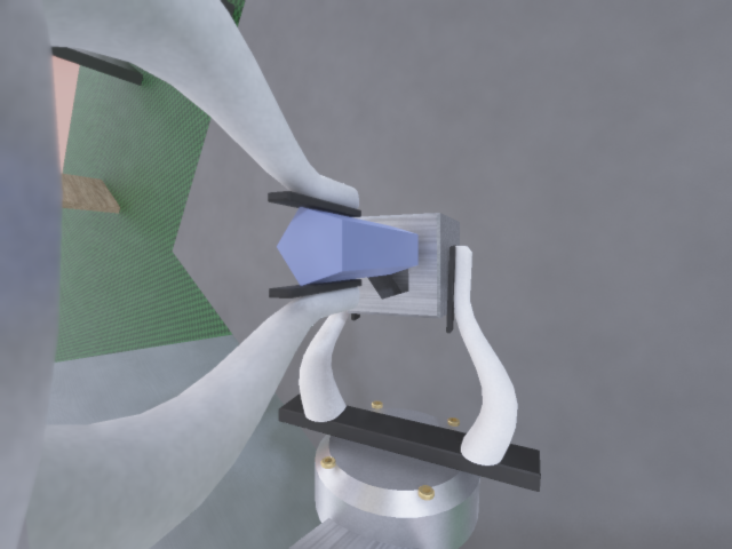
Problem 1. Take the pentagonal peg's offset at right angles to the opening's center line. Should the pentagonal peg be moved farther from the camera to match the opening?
Yes
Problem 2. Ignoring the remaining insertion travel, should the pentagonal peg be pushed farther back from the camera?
Yes.
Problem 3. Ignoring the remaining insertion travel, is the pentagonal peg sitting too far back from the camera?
No.
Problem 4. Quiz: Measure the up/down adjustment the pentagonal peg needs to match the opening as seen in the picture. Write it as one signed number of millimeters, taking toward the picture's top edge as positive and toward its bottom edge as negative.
-8.1 mm
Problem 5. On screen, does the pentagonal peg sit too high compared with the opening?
Yes
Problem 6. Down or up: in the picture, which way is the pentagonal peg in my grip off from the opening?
up
